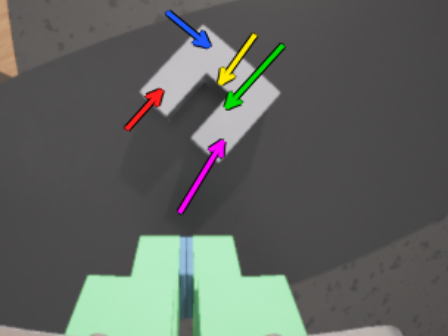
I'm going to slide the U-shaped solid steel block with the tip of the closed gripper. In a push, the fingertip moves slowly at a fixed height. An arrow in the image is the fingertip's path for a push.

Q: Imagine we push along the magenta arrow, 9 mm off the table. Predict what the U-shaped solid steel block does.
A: It slides, and turns counterclockwise by about 20° (seen from above).
